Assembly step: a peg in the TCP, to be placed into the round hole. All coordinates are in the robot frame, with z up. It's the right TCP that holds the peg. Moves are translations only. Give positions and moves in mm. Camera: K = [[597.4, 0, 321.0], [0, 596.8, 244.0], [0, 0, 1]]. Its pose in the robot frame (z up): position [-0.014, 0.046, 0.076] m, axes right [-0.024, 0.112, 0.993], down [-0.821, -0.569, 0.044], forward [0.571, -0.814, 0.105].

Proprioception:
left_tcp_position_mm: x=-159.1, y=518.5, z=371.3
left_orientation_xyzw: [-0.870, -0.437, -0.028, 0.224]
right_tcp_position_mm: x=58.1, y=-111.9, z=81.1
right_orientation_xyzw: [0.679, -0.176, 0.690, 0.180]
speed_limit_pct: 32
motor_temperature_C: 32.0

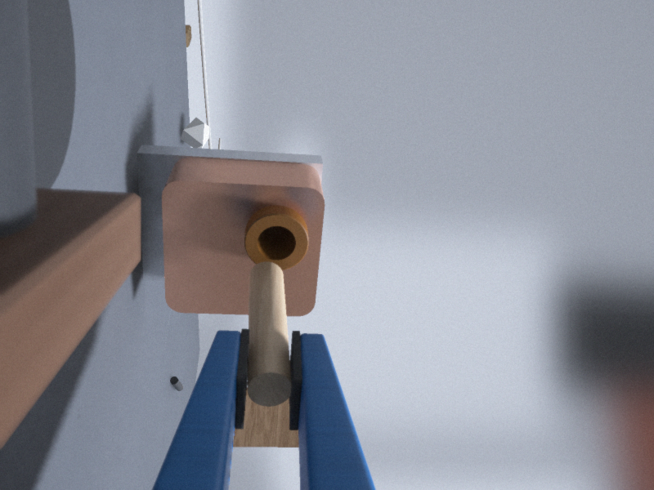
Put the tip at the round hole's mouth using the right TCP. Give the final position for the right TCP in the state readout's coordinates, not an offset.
x=66.6, y=-103.9, z=84.1
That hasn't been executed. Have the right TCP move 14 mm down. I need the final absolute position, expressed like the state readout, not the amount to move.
x=58.1, y=-111.9, z=67.1
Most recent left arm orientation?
[-0.870, -0.437, -0.028, 0.224]
